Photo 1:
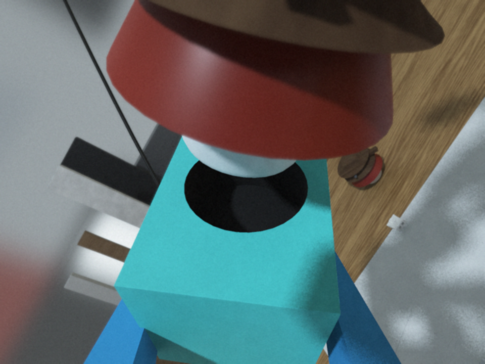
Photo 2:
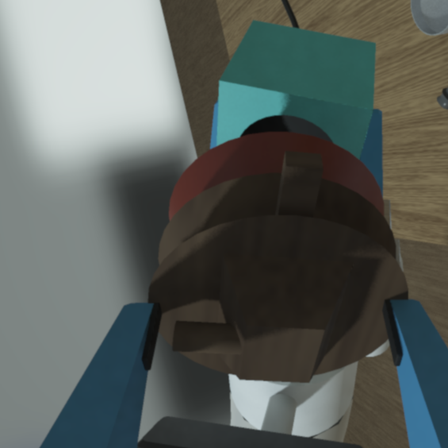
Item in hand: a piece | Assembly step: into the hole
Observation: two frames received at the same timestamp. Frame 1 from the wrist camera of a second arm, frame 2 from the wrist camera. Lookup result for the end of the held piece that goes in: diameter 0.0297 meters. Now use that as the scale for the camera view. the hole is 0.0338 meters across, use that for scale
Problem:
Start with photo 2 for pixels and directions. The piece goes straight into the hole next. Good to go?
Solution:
Not yet. Swing the piece's tail end 10° left and 3° farther from the camera, pivoting on its leading end. Shift the piece 1.6 mm farther from the camera. Then push it straight in.
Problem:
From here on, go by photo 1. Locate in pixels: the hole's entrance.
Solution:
(245, 182)
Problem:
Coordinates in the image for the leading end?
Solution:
(241, 138)
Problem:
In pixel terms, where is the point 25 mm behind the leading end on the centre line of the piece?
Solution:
(263, 33)
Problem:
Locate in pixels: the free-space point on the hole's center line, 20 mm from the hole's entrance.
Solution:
(245, 120)
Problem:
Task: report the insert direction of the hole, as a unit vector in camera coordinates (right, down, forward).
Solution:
[0.01, 0.71, 0.70]
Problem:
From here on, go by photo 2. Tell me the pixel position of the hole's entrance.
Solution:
(286, 160)
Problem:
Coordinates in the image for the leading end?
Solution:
(276, 181)
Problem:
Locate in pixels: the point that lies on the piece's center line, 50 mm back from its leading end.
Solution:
(279, 322)
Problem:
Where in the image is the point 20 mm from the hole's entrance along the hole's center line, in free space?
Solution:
(276, 200)
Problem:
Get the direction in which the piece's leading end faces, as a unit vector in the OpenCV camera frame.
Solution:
[-0.02, -0.63, 0.78]
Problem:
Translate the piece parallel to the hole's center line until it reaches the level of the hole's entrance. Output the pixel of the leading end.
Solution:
(283, 155)
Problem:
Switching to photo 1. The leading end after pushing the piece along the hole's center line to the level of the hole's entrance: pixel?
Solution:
(242, 177)
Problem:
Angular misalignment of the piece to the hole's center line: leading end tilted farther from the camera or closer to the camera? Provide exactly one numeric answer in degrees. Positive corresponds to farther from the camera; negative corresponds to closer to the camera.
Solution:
-1
